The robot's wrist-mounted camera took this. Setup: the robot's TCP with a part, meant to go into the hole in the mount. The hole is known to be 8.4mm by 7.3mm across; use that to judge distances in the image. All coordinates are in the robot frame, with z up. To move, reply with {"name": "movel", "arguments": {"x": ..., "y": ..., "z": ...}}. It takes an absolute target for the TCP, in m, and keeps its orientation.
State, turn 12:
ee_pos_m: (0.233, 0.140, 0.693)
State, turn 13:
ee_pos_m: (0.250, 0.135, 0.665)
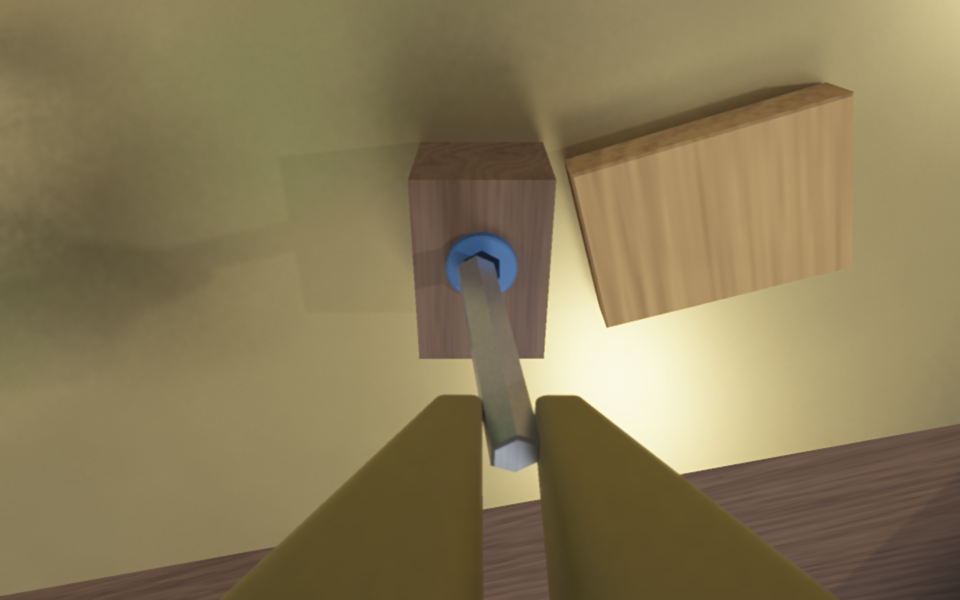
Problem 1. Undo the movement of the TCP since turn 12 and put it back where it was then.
{"name": "movel", "arguments": {"x": 0.233, "y": 0.140, "z": 0.693}}

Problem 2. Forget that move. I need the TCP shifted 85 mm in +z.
{"name": "movel", "arguments": {"x": 0.250, "y": 0.135, "z": 0.750}}
